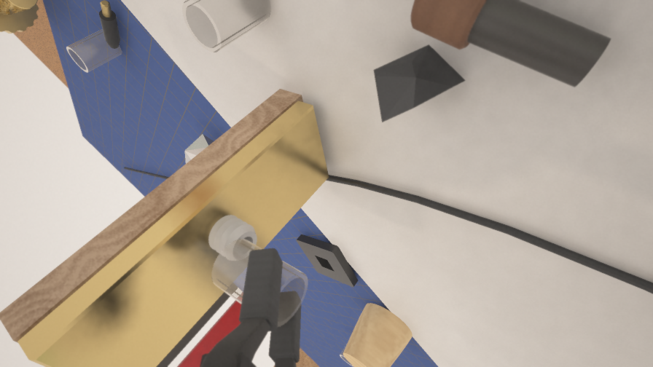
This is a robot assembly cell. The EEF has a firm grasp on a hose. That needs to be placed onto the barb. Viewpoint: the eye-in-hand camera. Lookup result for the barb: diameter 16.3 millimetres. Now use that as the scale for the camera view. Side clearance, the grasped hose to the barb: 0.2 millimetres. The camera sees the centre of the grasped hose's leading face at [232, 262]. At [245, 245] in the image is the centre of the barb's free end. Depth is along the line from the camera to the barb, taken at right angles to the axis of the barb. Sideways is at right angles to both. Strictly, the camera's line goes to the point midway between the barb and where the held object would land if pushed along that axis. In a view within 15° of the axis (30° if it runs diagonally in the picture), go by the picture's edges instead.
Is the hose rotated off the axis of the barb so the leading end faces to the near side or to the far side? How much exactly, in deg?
0°
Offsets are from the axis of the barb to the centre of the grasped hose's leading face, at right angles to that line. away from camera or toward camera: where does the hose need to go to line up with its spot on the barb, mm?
away from camera, 3.4 mm
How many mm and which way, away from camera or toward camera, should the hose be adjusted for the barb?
3.4 mm away from the camera.
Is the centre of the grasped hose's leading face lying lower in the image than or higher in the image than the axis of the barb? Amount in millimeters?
8.1 mm lower
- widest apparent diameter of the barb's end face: 32 px
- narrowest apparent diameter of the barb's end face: 19 px
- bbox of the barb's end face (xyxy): [232, 231, 257, 260]
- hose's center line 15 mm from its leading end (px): [260, 280]
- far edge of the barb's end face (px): [252, 251]
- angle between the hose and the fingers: 54°
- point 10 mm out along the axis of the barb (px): [262, 256]
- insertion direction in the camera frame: [-0.79, -0.34, 0.50]
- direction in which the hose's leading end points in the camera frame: [-0.81, -0.33, 0.49]
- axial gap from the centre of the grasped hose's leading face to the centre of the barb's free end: 2.4 mm
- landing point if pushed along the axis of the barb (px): [228, 260]
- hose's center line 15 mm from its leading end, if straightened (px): [259, 281]
